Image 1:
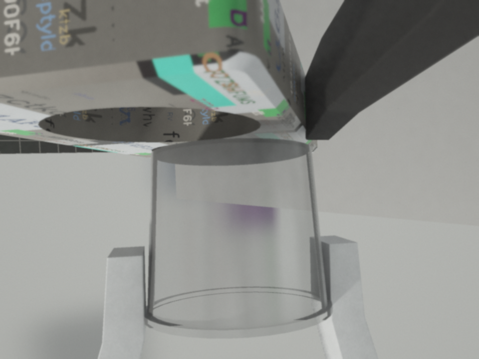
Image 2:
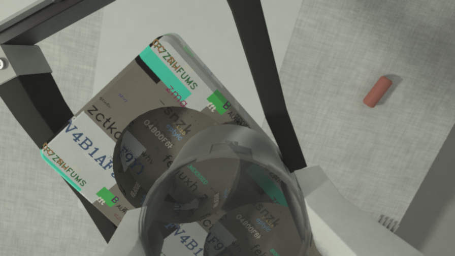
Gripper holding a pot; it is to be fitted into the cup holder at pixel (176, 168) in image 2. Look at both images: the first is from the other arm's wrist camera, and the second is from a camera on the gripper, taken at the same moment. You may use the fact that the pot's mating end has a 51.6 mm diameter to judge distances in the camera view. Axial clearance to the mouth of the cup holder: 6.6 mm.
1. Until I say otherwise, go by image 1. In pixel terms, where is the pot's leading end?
(231, 153)
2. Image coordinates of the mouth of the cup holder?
(155, 129)
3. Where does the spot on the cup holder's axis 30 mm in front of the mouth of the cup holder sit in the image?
(158, 230)
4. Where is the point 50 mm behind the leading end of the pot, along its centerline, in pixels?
(237, 309)
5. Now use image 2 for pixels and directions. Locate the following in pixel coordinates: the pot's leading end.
(228, 177)
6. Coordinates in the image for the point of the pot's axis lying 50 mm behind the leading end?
(224, 234)
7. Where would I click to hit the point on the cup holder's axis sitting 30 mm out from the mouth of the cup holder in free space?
(165, 198)
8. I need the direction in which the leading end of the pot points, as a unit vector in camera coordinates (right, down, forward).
[0.03, -0.26, 0.97]
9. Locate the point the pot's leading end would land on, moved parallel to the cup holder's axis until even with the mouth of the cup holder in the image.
(228, 171)
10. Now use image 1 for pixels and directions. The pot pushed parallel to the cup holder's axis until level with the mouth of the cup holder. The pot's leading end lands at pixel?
(231, 133)
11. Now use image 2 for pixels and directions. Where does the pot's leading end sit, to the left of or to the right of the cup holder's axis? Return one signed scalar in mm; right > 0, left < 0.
25.2
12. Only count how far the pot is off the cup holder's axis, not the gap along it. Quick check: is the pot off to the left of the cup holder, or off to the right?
It's off to the right.
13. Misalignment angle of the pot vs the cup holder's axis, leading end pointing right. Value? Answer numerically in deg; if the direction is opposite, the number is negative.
1
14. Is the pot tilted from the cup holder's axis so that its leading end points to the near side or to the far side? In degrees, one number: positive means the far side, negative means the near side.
3
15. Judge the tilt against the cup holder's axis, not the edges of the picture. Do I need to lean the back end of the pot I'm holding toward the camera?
No.
